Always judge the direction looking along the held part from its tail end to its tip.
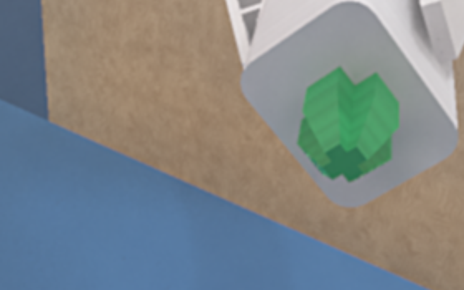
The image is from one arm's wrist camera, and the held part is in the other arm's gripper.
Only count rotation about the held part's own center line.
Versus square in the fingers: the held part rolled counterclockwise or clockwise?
Clockwise
